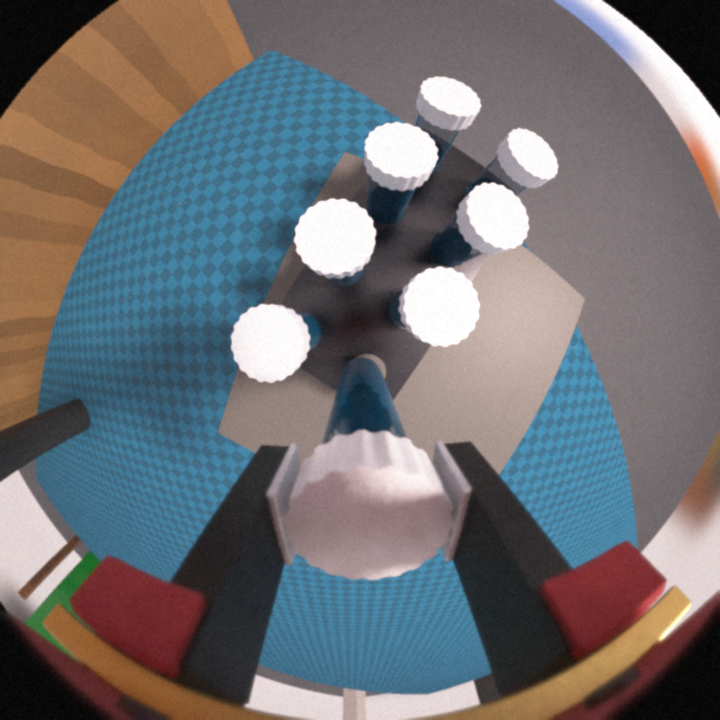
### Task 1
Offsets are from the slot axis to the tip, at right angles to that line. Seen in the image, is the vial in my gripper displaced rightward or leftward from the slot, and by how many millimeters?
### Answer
Leftward, 3.9 mm
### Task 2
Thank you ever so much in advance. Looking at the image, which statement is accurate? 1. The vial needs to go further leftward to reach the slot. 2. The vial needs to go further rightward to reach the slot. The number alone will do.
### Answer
2
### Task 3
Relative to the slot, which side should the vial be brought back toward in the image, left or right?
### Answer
Right
